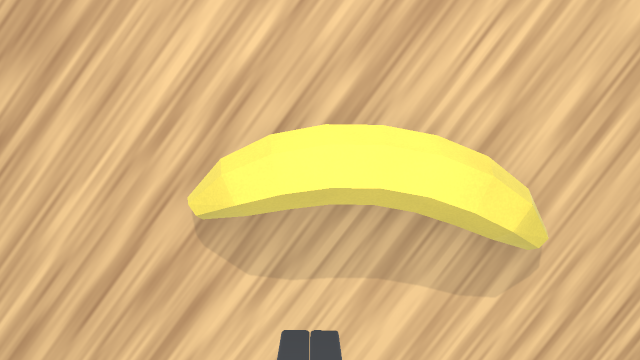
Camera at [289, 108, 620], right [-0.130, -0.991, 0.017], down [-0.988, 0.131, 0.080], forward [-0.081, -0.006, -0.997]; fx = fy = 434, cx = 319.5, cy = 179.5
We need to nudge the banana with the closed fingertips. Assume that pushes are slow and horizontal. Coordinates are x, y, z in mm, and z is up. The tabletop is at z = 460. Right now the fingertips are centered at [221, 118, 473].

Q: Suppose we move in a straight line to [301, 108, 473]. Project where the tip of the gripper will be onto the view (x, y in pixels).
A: [306, 111]

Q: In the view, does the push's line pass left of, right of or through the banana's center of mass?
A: Left of it

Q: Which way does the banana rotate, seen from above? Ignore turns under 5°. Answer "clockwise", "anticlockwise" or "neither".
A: clockwise
